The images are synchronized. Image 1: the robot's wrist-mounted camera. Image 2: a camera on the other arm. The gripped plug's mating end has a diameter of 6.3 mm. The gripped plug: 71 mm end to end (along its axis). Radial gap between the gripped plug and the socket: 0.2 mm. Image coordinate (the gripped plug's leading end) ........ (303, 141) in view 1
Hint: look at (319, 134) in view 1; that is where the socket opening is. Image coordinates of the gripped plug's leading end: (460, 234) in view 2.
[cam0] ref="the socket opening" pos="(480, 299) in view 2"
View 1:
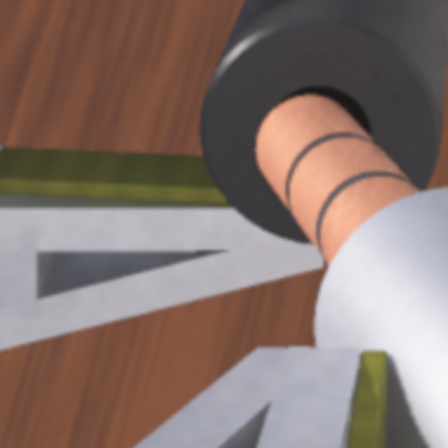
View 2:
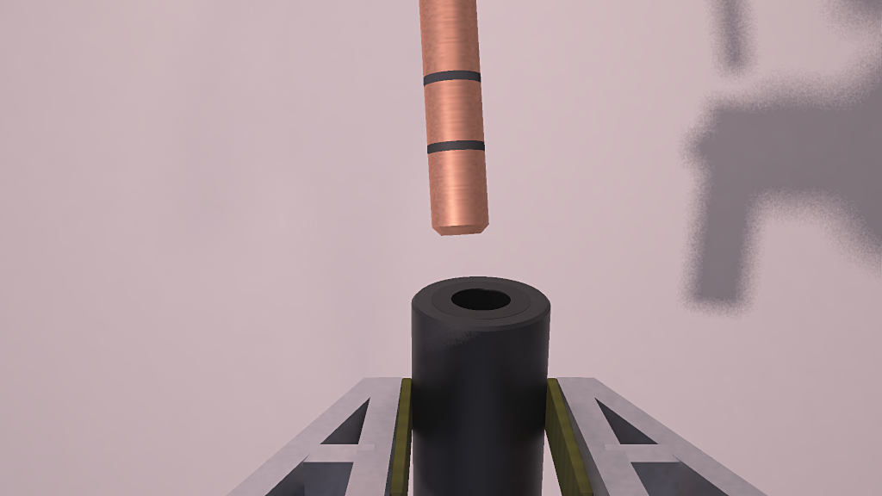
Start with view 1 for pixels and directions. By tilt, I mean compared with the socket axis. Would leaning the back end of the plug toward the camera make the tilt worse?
Yes

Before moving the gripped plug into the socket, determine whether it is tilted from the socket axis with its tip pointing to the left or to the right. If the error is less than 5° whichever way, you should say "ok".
Left

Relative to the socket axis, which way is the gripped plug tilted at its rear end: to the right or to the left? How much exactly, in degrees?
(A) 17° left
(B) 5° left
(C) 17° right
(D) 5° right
C

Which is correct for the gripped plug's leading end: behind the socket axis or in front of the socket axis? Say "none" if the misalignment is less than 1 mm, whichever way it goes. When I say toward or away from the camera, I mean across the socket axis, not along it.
In front

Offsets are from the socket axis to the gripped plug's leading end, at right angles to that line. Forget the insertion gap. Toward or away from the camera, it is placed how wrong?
Too much toward the camera

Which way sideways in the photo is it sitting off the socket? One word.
left

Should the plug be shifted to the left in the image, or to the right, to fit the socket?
It should be shifted to the right.
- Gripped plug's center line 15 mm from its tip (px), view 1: (365, 217)
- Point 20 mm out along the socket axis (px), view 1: (290, 252)
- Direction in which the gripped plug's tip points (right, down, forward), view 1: [-0.29, -0.23, 0.93]
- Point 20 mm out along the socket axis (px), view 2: (484, 124)
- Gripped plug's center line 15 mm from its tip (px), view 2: (453, 99)
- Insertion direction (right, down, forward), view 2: [0.00, 0.95, 0.31]
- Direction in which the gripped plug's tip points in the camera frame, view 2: [0.06, 1.00, 0.00]
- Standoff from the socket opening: 7.9 mm
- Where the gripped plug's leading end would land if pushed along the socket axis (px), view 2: (460, 300)
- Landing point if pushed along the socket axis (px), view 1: (314, 100)

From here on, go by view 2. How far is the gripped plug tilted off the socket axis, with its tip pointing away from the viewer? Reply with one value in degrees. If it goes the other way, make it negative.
-18

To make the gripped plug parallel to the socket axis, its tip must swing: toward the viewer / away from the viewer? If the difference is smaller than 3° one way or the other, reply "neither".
Away

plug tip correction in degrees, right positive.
-4
